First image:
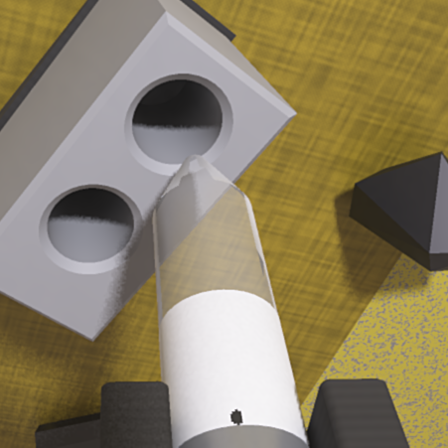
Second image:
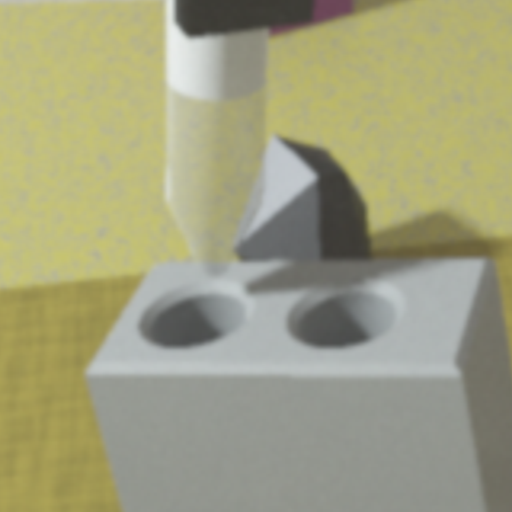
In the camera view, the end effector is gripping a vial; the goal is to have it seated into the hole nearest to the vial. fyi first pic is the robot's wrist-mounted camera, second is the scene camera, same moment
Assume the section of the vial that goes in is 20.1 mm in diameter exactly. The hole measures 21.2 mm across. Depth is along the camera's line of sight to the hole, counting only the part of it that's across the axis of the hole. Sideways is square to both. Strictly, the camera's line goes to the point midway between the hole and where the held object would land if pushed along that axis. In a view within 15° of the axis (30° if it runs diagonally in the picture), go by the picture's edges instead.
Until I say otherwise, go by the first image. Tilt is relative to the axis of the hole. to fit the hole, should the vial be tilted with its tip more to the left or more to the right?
left

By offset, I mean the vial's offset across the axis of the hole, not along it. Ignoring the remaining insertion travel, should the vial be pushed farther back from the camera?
No.

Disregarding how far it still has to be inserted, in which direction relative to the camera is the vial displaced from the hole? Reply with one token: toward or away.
away

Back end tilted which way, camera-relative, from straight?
Away from the camera.

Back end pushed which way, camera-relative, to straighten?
Toward the camera.

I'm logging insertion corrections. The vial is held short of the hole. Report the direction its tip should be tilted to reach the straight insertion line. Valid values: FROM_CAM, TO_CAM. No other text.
FROM_CAM
